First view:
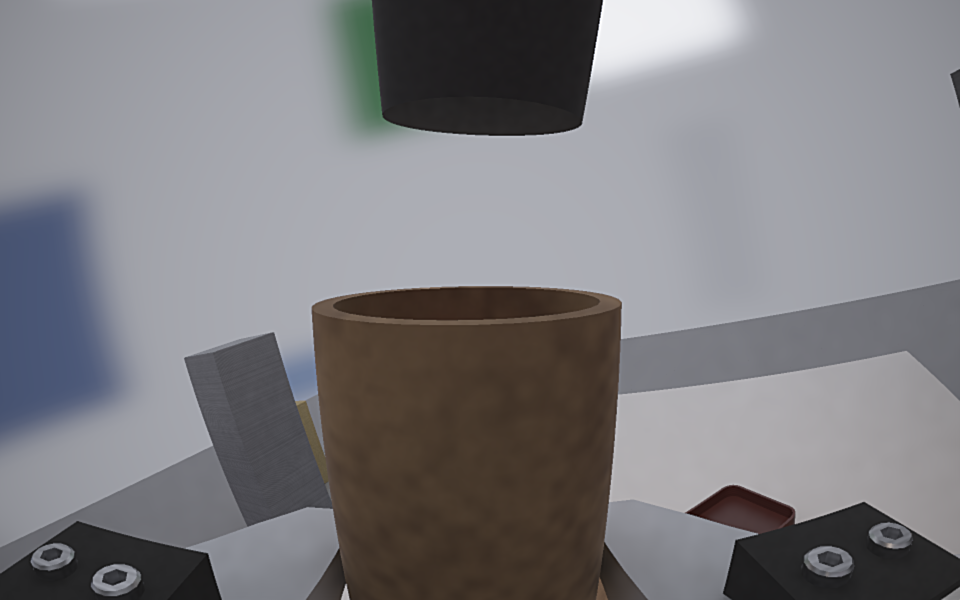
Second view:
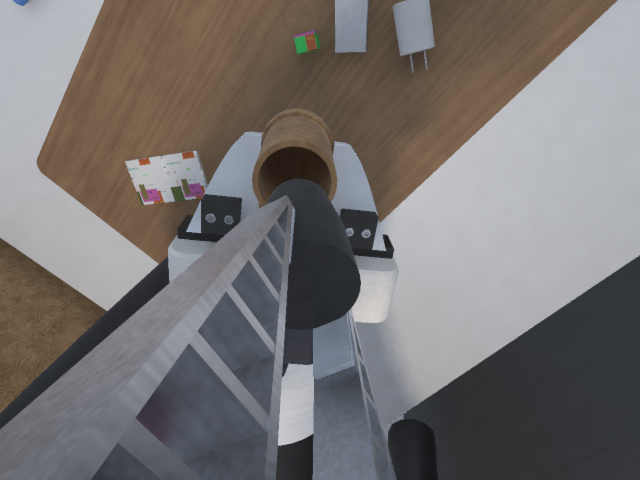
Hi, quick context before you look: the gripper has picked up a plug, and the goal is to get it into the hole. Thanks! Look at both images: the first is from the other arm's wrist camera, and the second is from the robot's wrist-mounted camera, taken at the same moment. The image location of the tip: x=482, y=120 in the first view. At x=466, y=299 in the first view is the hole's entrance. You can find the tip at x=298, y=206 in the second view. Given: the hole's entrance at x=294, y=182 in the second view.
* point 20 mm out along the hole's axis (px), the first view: x=464, y=113
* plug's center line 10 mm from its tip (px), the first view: x=485, y=32
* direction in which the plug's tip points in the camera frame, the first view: [-0.04, 0.98, 0.19]
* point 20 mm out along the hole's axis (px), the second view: x=293, y=203
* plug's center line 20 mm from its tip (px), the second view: x=300, y=238
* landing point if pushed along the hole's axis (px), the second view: x=299, y=186
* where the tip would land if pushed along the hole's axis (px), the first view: x=484, y=300
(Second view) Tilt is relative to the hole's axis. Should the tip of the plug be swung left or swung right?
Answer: It should be swung right.
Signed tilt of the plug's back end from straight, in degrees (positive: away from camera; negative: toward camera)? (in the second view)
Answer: +4.4°
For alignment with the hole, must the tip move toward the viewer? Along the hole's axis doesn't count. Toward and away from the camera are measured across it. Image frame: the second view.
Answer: yes
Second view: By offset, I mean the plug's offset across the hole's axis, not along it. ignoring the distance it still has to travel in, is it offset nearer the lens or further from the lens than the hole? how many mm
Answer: further from the lens, 1.4 mm
